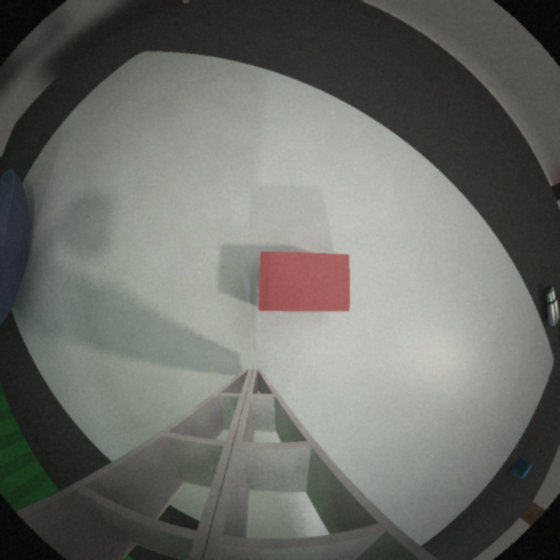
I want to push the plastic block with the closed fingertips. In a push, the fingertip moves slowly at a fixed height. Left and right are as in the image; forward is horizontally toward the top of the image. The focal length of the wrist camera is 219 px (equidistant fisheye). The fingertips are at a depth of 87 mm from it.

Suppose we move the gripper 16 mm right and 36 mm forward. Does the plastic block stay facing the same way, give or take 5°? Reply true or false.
false

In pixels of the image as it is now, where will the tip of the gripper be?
[290, 296]
